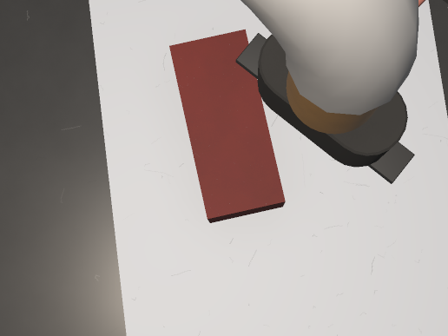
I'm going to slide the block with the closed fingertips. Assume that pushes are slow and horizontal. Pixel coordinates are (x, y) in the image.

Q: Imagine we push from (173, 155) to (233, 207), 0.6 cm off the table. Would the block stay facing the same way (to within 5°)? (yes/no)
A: no
